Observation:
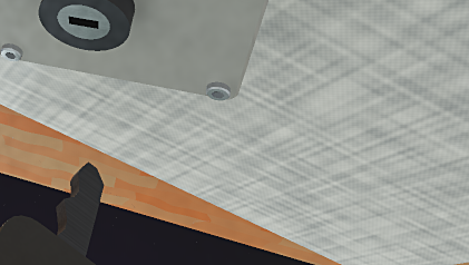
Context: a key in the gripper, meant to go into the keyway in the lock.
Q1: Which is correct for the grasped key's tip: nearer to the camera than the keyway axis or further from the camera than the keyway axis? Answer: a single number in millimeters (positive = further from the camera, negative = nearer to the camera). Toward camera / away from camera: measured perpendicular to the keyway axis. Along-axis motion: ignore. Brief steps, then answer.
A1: Tip at x=88, y=168, keyway at x=83, y=22
Gap along the axis ≈ 37.0 mm
Pushed straight in, it lands at x=122, y=27
Its miss has a component of 5.6 px nearer to the camera
Scale that way ≈ 2.51 px/mm
Offset = 5.6 / 2.51 = 2.2 mm
Answer: -2.2
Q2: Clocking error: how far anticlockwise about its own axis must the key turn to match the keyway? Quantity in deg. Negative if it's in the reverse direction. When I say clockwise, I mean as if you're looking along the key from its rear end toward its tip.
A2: +31
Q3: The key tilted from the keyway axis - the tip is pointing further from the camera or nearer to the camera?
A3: Further
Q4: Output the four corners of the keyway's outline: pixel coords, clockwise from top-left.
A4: x=68, y=16, x=98, y=21, x=98, y=28, x=69, y=23
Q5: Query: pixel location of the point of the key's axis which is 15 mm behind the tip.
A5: x=72, y=220
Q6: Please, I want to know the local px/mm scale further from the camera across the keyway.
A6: 2.5
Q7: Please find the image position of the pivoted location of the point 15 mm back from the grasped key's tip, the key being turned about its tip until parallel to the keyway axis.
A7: x=71, y=242
